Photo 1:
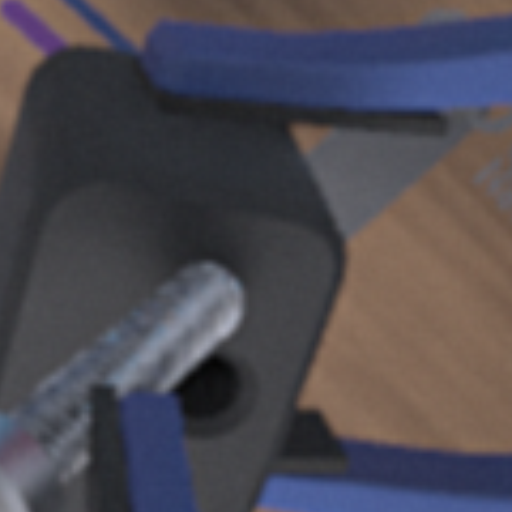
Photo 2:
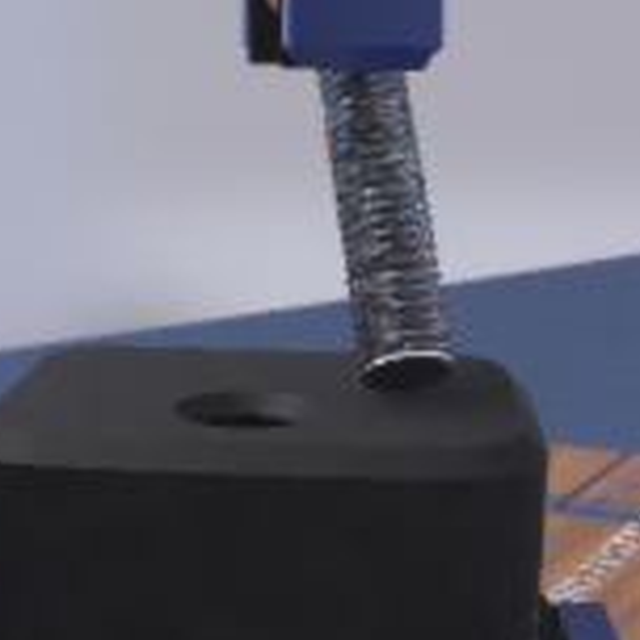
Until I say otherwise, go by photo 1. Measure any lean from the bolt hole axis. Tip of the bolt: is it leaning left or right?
Right.
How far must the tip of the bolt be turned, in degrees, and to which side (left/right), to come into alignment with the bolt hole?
33.5 degrees, left
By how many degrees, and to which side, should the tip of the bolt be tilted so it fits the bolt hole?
33.5° to the left
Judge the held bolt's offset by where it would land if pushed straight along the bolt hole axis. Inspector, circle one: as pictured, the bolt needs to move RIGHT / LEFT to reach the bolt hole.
Left
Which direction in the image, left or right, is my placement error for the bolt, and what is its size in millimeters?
Right, 2.9 mm
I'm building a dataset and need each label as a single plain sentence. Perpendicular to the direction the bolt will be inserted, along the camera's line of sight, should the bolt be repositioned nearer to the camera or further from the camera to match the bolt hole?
It should be repositioned further from the camera.
